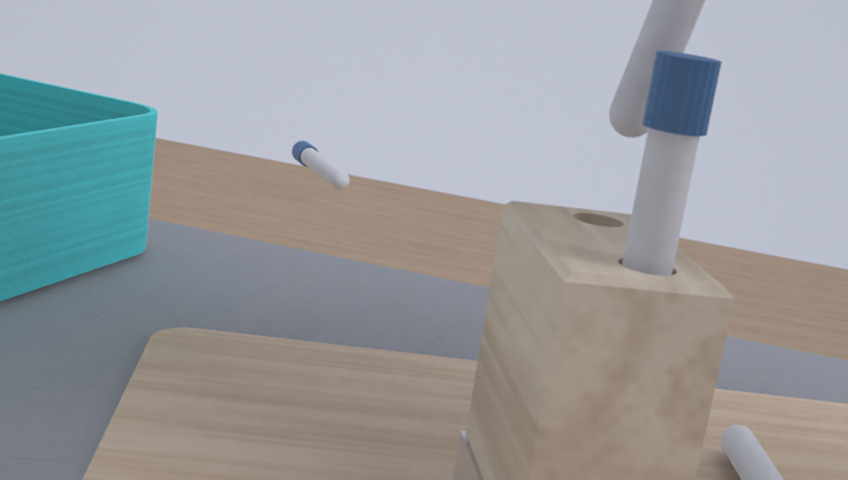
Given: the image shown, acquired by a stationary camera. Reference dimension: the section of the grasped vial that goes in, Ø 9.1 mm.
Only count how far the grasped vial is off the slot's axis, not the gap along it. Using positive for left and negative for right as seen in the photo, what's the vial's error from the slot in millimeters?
-2.0 mm

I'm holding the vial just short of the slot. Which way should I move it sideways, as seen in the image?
Left.

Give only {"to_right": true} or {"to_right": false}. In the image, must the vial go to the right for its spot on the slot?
{"to_right": false}

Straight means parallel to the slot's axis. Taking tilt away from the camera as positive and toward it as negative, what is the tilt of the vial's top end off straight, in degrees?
-3°

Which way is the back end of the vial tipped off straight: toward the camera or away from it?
The back end is tipped toward the camera.

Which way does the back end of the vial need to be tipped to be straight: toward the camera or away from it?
The back end needs to be tipped away from the camera.

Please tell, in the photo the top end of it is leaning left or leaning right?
right

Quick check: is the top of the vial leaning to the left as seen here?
No.

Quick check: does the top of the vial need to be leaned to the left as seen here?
Yes.

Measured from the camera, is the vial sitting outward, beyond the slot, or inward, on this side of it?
Inward

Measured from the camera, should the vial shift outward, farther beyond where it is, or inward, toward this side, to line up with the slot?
Outward
